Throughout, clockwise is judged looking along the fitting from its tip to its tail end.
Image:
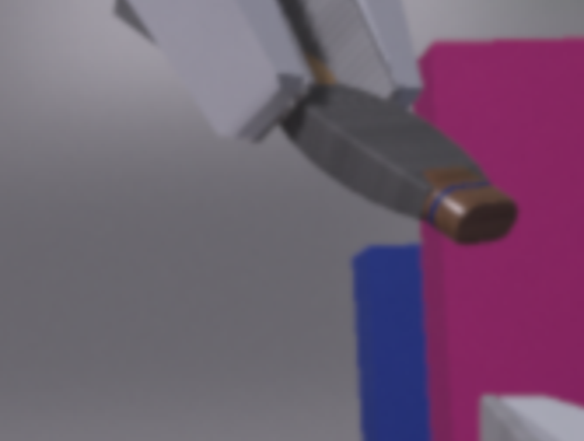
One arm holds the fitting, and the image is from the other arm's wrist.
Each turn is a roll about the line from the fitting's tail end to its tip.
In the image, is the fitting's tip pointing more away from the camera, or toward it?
Toward

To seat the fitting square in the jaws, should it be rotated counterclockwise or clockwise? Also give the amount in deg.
Clockwise, 7°

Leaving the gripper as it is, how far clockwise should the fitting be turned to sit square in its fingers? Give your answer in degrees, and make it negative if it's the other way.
7
